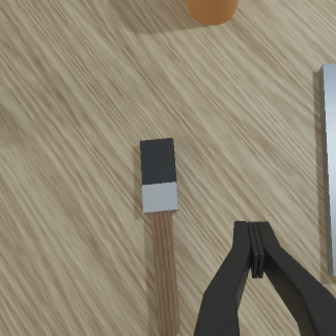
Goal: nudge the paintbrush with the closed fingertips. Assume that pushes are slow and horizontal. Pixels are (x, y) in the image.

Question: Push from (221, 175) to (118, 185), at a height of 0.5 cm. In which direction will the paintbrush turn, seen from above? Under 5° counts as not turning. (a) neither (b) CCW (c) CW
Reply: b
